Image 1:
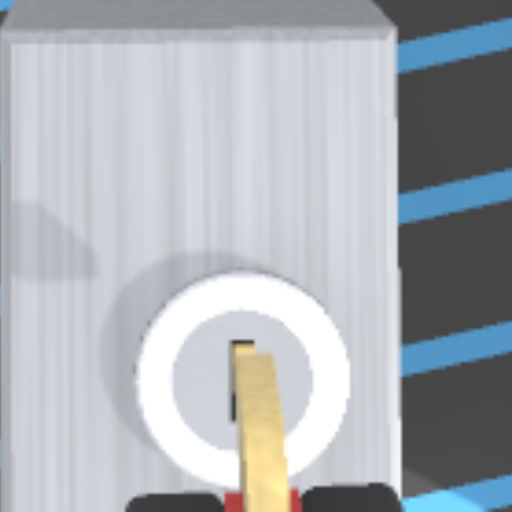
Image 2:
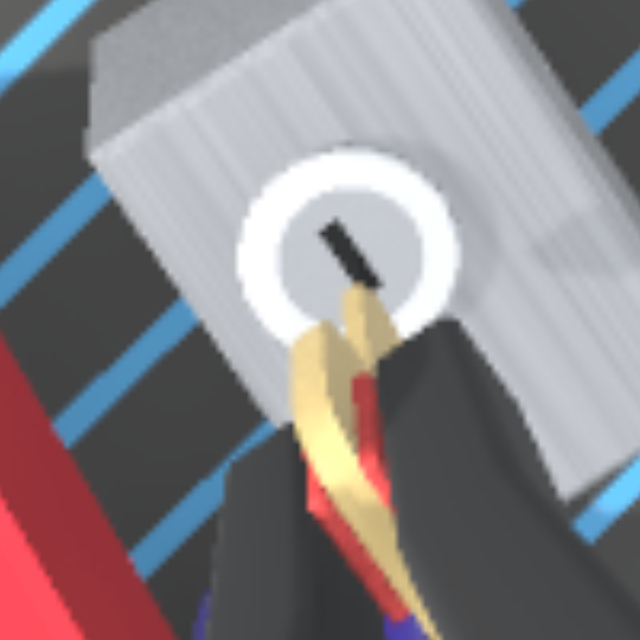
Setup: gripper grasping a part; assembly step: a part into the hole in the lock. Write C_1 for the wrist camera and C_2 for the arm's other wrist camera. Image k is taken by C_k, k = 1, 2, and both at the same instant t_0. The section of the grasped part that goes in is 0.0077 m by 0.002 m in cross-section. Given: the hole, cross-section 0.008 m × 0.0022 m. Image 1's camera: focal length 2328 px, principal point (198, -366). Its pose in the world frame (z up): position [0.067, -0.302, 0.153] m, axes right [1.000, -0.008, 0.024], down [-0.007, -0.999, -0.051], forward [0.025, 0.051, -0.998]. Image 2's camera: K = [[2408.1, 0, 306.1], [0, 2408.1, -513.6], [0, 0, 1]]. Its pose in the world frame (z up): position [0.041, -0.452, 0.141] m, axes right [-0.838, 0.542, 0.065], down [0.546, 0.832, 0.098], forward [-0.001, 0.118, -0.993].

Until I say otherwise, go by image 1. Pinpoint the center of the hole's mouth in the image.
(242, 381)
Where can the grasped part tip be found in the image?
(244, 369)
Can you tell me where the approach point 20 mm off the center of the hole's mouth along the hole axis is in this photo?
(252, 442)
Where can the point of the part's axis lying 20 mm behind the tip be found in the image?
(254, 449)
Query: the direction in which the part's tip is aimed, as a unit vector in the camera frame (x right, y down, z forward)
[-0.02, -0.03, 1.00]
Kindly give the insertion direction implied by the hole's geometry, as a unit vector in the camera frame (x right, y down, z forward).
[-0.02, 0.05, 1.00]
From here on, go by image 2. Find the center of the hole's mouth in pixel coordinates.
(350, 258)
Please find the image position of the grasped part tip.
(373, 310)
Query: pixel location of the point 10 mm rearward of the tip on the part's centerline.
(379, 353)
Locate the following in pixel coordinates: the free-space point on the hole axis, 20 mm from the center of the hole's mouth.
(370, 356)
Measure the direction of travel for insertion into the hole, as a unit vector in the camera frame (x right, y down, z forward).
[-0.06, -0.10, 0.99]
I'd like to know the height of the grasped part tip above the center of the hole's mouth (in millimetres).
6.1 mm
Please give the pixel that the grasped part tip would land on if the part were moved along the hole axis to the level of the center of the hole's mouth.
(367, 281)
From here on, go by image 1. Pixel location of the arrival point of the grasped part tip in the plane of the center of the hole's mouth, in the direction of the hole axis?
(241, 352)
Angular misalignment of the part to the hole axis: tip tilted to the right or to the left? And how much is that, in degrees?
0°
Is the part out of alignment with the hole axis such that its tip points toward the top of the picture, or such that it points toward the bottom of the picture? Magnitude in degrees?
Up, 5°
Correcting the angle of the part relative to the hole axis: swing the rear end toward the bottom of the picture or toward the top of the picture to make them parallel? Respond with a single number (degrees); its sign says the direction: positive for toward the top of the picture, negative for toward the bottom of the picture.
5
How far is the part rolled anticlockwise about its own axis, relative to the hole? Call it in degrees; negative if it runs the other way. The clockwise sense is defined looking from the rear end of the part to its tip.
2
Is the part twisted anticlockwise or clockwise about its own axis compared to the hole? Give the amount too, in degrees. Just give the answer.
Anticlockwise, 2°
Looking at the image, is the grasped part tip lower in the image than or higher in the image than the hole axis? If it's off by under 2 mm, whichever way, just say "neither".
Higher
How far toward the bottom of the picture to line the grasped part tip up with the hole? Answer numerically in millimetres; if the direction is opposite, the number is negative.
2.8
